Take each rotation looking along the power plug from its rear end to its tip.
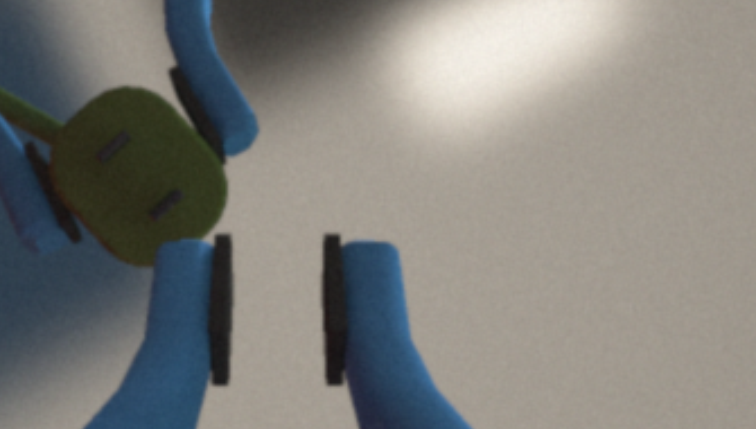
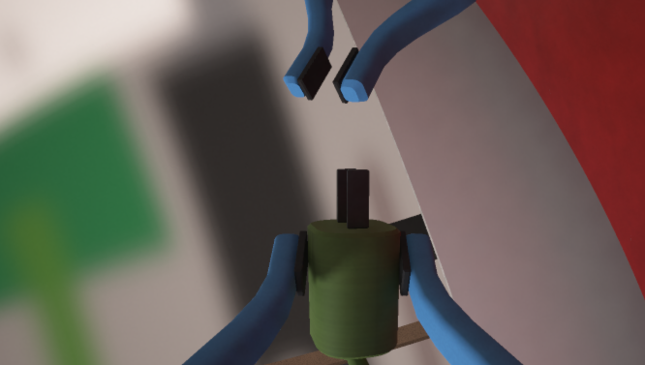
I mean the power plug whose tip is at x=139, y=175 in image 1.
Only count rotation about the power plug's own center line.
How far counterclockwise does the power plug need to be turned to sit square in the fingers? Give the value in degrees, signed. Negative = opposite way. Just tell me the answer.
15
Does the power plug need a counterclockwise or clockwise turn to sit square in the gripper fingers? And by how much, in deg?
Counterclockwise, 15°
